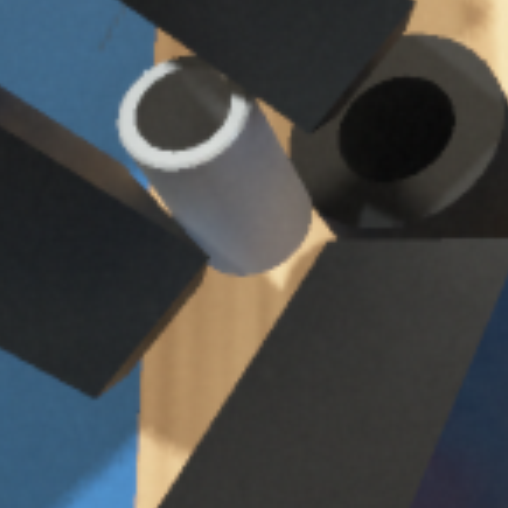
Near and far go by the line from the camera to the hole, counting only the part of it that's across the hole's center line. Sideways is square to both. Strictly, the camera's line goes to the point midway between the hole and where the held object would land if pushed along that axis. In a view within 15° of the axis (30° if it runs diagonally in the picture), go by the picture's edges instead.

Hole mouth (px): [396, 128]
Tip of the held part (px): [252, 221]
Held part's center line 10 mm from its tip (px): [212, 156]
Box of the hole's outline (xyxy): [338, 76, 454, 181]
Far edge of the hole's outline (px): [366, 90]
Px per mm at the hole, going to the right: 14.0
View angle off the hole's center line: 35°
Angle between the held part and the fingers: 33°
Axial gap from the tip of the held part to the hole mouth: 2 mm
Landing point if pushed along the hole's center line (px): [261, 232]
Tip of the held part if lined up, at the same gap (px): [388, 116]

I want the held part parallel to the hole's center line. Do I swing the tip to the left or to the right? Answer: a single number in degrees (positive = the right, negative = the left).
4

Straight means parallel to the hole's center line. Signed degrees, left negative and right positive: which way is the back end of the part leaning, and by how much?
+4°

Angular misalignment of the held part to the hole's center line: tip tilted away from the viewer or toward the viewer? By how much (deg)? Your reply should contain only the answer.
4° away

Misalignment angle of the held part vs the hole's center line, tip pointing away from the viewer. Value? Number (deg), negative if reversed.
4
